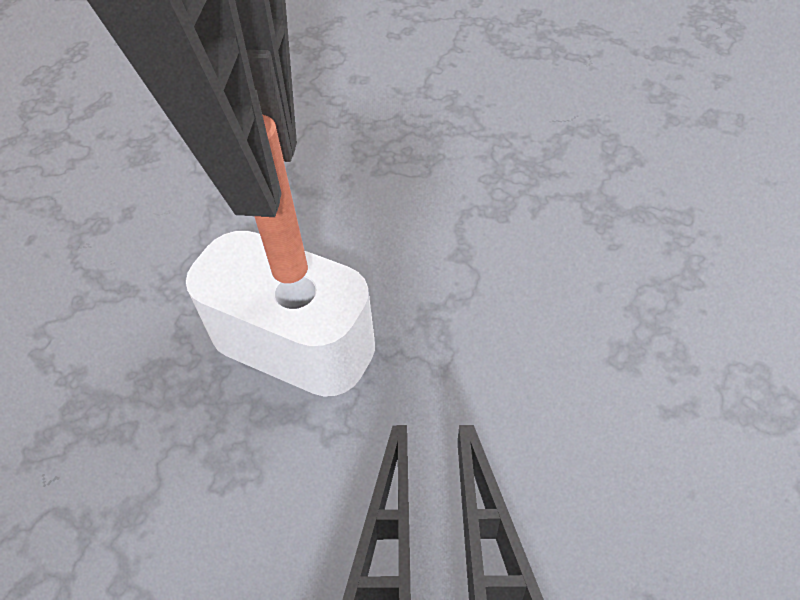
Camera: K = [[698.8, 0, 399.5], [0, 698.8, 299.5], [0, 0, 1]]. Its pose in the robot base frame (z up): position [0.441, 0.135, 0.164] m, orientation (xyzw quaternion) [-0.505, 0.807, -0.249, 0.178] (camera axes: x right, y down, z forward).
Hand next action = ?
It's lined up and straight, so slide it straight in.
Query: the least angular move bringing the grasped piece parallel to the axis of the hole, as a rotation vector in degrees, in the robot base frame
[0, 0, 0]
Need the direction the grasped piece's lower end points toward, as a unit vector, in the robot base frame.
[0.00, 0.00, -1.00]
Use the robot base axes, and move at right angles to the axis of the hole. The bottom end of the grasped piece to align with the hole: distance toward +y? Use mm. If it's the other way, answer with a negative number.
+0.2
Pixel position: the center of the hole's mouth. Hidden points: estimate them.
(295, 291)
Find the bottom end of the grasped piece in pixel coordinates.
(290, 270)
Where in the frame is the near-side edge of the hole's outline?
(299, 307)
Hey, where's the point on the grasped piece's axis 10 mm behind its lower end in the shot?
(282, 243)
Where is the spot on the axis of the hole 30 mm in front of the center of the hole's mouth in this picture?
(272, 208)
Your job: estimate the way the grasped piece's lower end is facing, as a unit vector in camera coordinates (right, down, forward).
[0.04, 0.58, 0.81]
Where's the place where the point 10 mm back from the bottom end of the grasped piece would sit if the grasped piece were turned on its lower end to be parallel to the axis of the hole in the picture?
(282, 243)
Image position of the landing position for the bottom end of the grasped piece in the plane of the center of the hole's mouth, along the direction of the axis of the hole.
(295, 289)
